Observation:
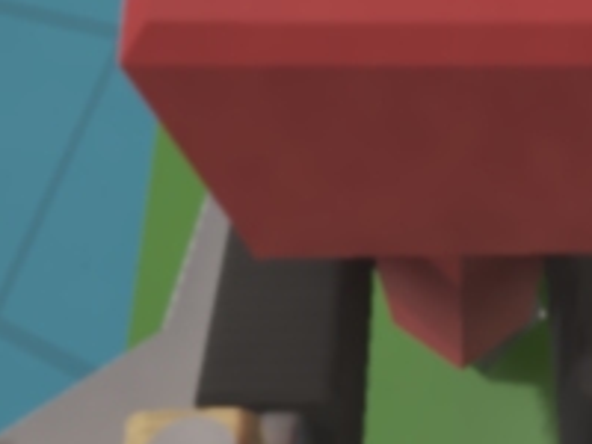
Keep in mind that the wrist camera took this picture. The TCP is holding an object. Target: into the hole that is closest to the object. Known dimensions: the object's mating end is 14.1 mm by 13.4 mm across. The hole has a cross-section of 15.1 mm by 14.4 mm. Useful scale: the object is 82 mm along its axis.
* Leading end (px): (460, 300)
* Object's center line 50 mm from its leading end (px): (458, 124)
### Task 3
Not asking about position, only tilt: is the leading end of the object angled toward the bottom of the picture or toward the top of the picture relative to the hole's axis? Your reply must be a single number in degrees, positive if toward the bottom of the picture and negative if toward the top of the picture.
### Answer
11
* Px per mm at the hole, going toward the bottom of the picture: 9.2
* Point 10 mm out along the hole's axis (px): (431, 279)
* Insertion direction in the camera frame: [0.47, 0.32, 0.82]
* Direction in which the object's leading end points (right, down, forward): [-0.09, 0.30, 0.95]
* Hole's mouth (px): (483, 303)
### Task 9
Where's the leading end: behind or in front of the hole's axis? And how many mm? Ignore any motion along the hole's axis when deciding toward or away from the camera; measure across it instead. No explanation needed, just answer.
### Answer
In front, 0.7 mm
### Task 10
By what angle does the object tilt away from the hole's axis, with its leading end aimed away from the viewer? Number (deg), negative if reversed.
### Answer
31
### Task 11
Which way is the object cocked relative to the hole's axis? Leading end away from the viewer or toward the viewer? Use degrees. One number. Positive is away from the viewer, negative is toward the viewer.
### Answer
31
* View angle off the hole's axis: 36°
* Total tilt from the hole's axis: 33°
